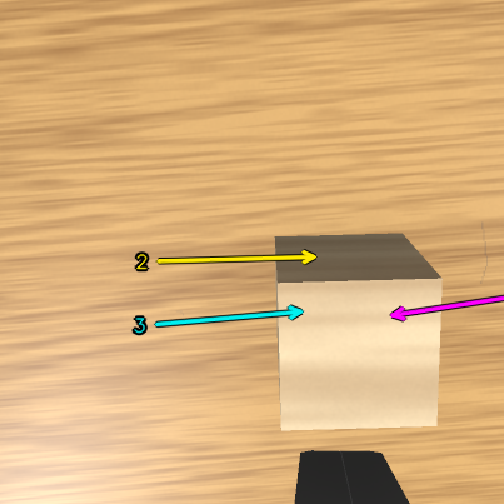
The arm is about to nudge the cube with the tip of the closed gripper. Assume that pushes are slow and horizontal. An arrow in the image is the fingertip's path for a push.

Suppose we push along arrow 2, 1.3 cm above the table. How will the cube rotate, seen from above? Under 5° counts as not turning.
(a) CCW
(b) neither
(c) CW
c

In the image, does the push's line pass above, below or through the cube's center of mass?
Above it

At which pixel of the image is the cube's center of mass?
[347, 322]

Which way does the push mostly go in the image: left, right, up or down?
right

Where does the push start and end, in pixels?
From [158, 261] to [313, 256]
